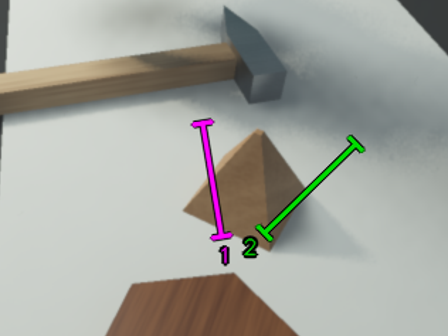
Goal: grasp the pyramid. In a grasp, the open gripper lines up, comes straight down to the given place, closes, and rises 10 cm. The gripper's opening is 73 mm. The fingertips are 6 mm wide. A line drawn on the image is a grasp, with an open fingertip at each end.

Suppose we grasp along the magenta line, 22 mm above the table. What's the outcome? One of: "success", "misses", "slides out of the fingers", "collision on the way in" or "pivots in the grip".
slides out of the fingers
